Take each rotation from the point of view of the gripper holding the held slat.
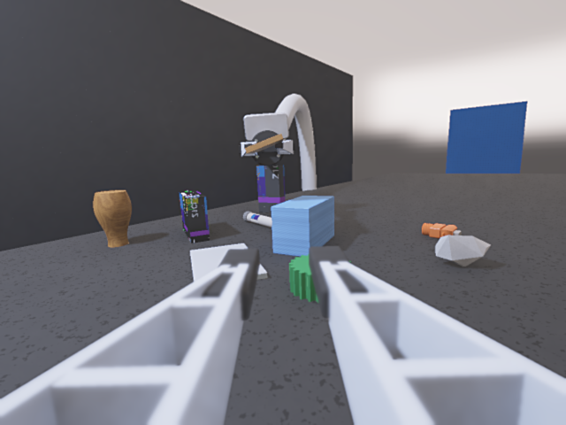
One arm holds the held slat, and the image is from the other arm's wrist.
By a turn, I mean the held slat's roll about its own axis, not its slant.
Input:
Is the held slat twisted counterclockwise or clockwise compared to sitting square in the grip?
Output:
Clockwise

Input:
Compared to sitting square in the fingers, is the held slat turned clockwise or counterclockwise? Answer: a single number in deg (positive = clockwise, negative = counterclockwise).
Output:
19
